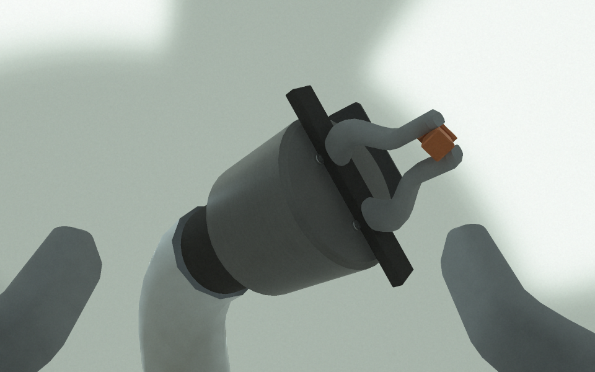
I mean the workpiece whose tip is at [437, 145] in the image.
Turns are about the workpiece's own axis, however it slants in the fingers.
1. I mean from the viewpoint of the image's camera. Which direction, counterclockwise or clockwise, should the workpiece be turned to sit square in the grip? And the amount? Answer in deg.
clockwise, 16°
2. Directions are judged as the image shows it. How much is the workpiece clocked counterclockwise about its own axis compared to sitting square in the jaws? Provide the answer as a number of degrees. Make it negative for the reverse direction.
+16
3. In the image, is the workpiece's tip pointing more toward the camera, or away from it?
toward
